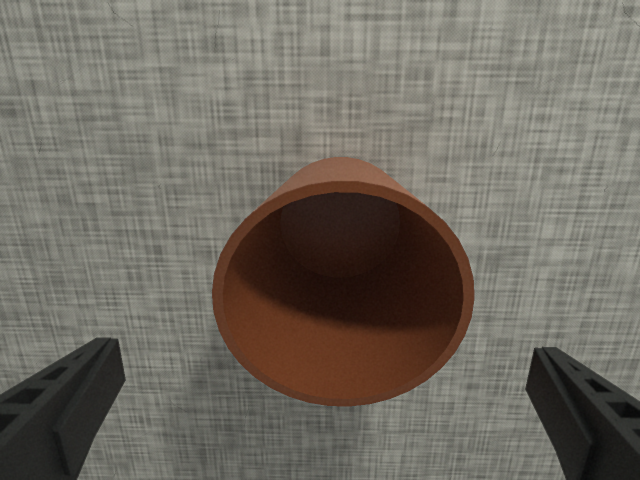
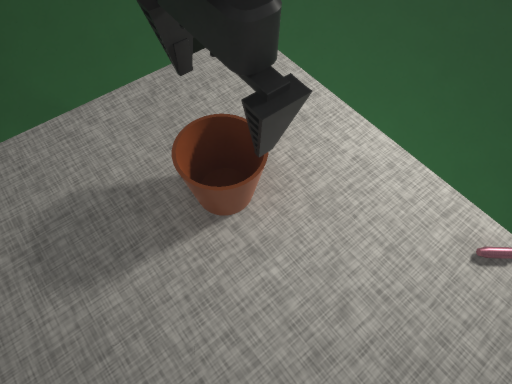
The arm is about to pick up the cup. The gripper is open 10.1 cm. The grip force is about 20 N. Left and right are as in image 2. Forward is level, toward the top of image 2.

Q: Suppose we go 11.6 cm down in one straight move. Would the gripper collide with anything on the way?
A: Yes
